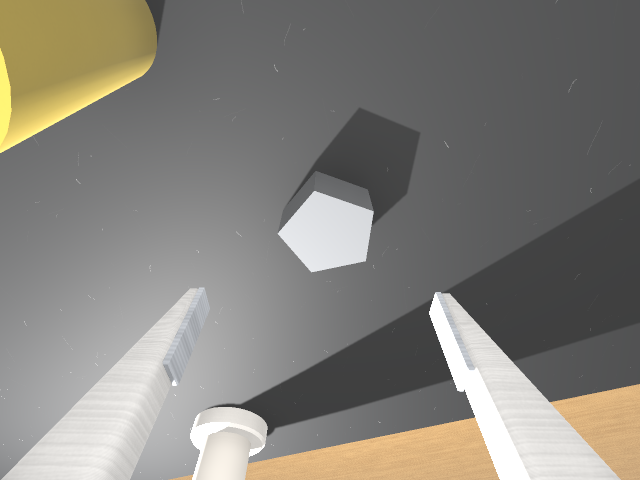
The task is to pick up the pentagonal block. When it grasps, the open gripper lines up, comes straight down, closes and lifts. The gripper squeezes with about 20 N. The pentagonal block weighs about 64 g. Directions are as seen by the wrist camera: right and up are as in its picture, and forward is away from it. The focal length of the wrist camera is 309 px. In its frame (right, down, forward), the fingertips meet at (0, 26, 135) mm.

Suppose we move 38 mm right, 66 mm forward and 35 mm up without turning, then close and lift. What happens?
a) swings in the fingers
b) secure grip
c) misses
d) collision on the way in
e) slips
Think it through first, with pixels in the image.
Open fingertips: (303, 225) and (454, 227)
Their height above the table: 18 mm
Way in: a finger hits the pentagonal block at (301, 243).
Answer: d

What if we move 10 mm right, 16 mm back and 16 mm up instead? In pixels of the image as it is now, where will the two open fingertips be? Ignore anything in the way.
(217, 263) and (471, 267)

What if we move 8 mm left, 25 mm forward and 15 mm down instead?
(209, 318) and (398, 321)
